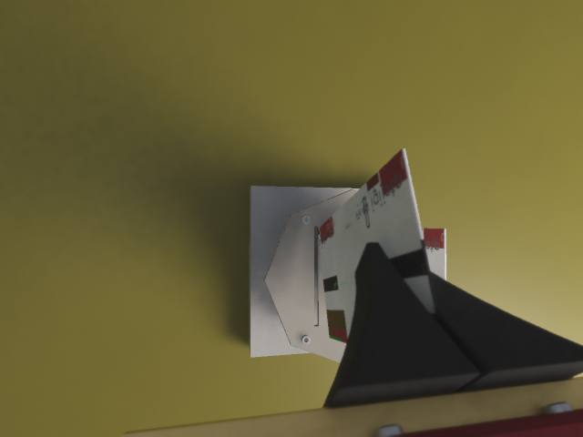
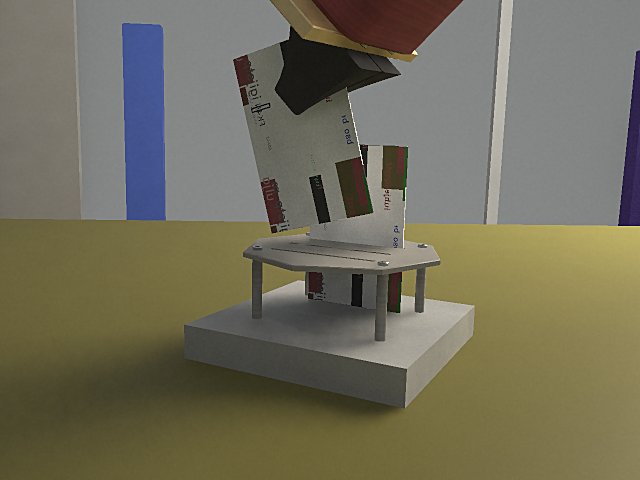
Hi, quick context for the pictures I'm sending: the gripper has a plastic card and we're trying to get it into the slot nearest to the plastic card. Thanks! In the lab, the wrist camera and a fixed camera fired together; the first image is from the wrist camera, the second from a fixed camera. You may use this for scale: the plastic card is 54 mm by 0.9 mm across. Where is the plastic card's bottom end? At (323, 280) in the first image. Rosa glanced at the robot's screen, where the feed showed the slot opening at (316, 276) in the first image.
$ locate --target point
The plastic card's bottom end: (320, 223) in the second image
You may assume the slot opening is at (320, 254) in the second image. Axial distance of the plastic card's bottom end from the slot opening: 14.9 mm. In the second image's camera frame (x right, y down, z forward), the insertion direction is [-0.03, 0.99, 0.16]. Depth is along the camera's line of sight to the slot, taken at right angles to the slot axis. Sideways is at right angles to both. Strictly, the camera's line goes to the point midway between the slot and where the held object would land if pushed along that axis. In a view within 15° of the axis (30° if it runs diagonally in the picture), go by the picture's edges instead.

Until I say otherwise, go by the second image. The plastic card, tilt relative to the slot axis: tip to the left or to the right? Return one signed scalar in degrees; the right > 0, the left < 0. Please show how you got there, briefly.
Tip at (320, 223)
50 mm back along its center line: (297, 118)
If it were straight, that would be at (323, 115)
The difference has a component of 25.9 px to the left
At about 2.17 px/mm, that's 25.9 / 2.17 = 11.9 mm
Its tail end leans asin(11.9 / 50) = 14° that way, so its tip points to the right
Answer: 14

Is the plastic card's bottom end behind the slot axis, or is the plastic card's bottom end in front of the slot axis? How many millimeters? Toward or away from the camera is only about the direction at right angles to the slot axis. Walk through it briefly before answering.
The second image: tip at (320, 223), slot at (320, 254)
The first image: tip at (323, 280), slot at (316, 276)
Let g be the gap along the axis, d the offset away from the second image's camera, and s the offset to the right in the second image
s ≈ -0.2 mm
In the second image it looks 14.5 mm out along the axis: 0.98 g + 0.19 d = 14.5
In the first image it looks 0.2 mm across the axis (down is positive): -0.85 d + 0.52 s = 0.2
Solving: g = 14.9 mm, d = -0.4 mm
Answer: in front, 0.4 mm

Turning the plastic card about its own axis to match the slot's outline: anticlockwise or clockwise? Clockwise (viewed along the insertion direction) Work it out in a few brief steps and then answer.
Across its tip, its midline runs from (274, 233) to (370, 213)
Matched to the slot, that would run from (275, 232) to (369, 213)
So it's rolled about 2° anticlockwise
Answer: clockwise

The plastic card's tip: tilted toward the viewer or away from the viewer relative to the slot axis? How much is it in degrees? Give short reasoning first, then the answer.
If it were straight, the plastic card would be seen about 82° from end-on
It's seen about 88° from end-on
Its tail end leans 88 - 82 = 6° away from the viewer, so its tip points toward the viewer
Answer: toward, 6°
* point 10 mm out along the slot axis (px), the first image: (321, 279)
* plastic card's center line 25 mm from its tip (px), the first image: (340, 276)
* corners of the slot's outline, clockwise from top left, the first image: (314, 226), (318, 226), (318, 326), (314, 326)
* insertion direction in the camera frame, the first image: [-0.18, 0.02, 0.98]
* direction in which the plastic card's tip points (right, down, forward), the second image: [0.21, 0.98, 0.06]
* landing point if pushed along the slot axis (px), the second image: (319, 254)
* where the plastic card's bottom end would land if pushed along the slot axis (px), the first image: (315, 276)
